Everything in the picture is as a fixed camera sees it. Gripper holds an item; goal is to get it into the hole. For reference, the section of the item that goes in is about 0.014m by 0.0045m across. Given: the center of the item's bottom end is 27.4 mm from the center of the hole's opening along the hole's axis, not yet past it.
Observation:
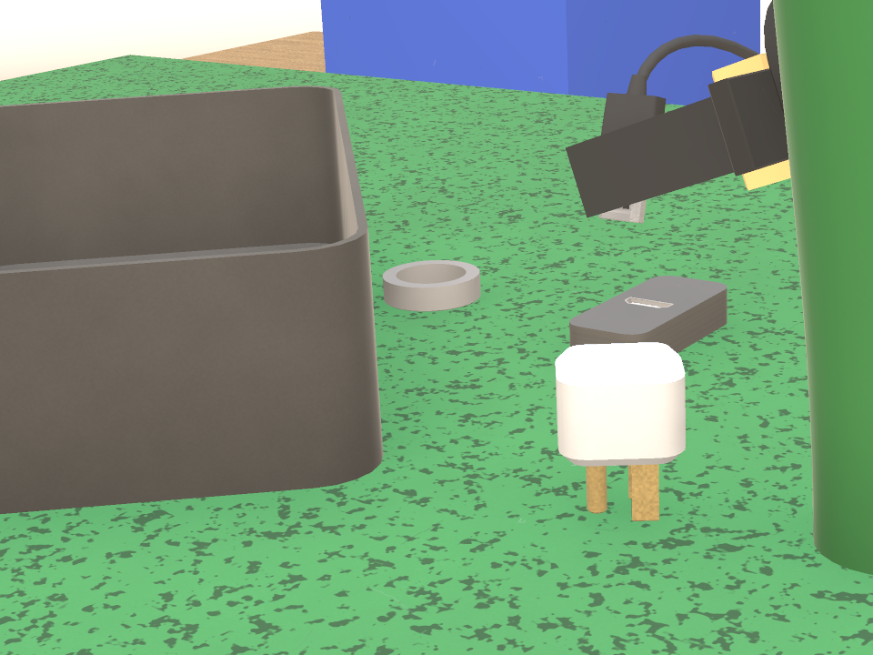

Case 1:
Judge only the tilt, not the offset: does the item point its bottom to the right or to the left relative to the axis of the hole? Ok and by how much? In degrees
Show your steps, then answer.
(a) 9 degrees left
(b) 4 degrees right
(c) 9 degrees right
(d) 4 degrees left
Bottom at [619, 220]
30 mm back along its center line: [633, 119]
If it were straight, that would be at [617, 120]
The difference has a component of 15.8 px to the right
At about 3.42 px/mm, that's 15.8 / 3.42 = 4.6 mm
Its top leans asin(4.6 / 30) = 9° that way, so its bottom points to the left
Answer: a
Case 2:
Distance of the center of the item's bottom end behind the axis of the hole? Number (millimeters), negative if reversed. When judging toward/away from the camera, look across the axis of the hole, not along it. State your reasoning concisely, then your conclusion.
Bottom at [619, 220], hole at [647, 303]
Gap along the axis ≈ 27.4 mm
Pushed straight in, it lands at [620, 308]
Its miss has a component of 4.8 px toward the viewer
Scale that way ≈ 0.99 px/mm
Offset = 4.8 / 0.99 = 4.8 mm
Answer: -4.8
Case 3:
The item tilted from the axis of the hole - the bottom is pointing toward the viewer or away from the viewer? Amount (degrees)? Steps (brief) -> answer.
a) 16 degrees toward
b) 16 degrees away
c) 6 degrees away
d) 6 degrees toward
If it were straight, the item would be seen about 75° from end-on
It's seen about 91° from end-on
Its top leans 91 - 75 = 16° away from the viewer, so its bottom points toward the viewer
Answer: a
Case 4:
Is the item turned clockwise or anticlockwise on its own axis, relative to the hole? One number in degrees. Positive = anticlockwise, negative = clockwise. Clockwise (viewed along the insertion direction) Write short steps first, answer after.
Across its bottom, its midline runs from [599, 218] to [639, 222]
Matched to the hole, that would run from [599, 218] to [639, 223]
So it's rolled about 2° clockwise
Answer: -2
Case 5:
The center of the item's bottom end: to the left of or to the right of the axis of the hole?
Left
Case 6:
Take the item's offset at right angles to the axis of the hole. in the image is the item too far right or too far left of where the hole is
too far left
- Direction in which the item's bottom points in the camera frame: [-0.13, 0.99, 0.06]
